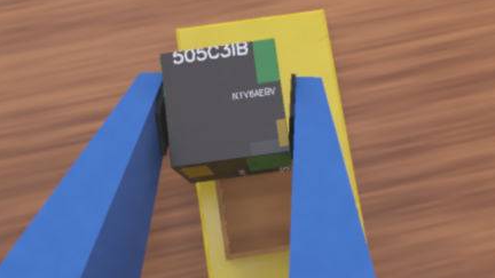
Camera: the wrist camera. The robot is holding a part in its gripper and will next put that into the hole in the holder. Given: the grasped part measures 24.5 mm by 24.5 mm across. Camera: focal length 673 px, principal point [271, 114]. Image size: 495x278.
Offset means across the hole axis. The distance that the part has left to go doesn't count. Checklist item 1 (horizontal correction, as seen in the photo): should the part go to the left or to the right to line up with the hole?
Right
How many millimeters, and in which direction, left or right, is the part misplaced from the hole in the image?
9.6 mm, left
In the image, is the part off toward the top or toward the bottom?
Top
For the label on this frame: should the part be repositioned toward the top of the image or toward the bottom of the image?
Bottom
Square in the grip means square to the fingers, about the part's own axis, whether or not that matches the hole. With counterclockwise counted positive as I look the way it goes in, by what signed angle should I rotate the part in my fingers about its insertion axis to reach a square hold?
-10°
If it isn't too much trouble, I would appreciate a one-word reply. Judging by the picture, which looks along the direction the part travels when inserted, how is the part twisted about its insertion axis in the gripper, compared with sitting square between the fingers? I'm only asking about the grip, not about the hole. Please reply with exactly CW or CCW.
CCW
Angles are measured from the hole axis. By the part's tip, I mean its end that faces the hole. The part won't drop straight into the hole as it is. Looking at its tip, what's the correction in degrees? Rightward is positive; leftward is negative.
-4°
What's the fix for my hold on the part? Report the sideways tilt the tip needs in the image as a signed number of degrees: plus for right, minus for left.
-4°
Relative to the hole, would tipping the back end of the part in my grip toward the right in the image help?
Yes
